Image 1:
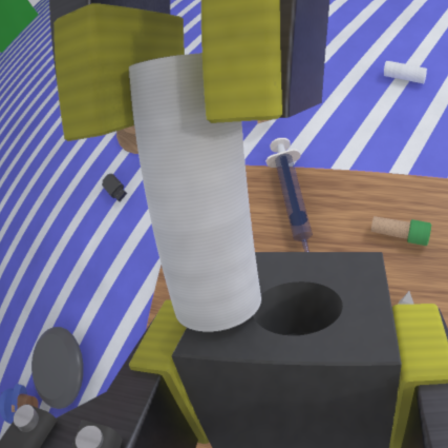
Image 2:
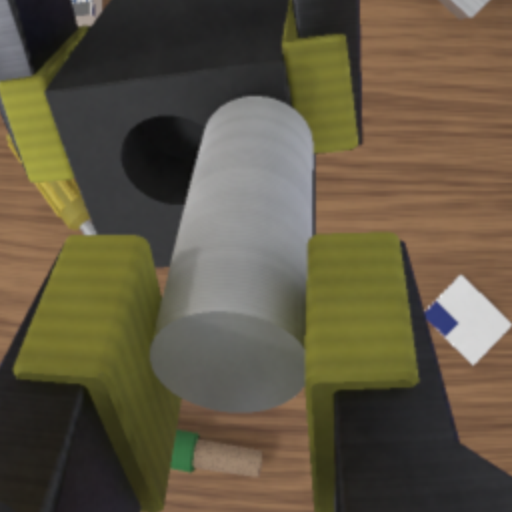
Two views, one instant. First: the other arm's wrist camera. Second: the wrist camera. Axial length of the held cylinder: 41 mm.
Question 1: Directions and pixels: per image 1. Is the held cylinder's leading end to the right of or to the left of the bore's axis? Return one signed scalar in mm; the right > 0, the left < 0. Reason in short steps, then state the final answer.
Tip at (217, 302), bore at (297, 305)
Gap along the axis ≈ 2.3 mm
Pushed straight in, it lands at (220, 313)
Its miss has a component of 77.6 px to the left
Scale that way ≈ 5.48 px/mm
Offset = 77.6 / 5.48 = 14.2 mm
Answer: -14.2
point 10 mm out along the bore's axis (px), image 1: (292, 257)
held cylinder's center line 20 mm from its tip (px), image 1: (197, 194)
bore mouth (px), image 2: (172, 162)
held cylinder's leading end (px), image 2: (257, 144)
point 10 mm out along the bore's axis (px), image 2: (160, 201)
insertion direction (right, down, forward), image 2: [0.00, -0.51, 0.86]
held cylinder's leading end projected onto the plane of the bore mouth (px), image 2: (258, 136)
